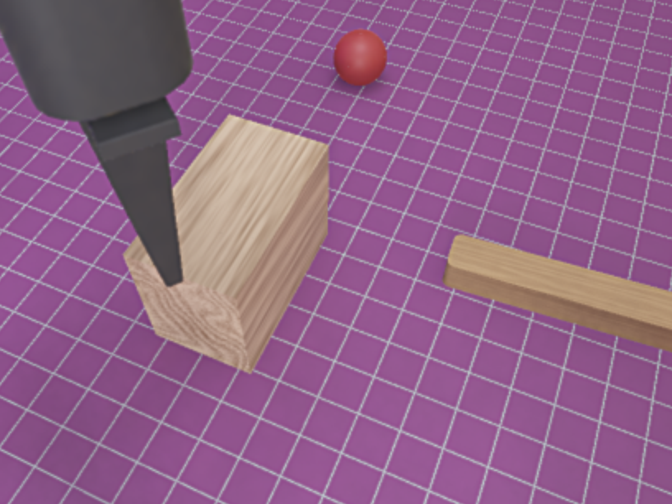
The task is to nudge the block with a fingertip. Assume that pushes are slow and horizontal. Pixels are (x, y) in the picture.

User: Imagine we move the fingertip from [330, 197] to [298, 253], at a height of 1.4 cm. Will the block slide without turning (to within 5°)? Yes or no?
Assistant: No
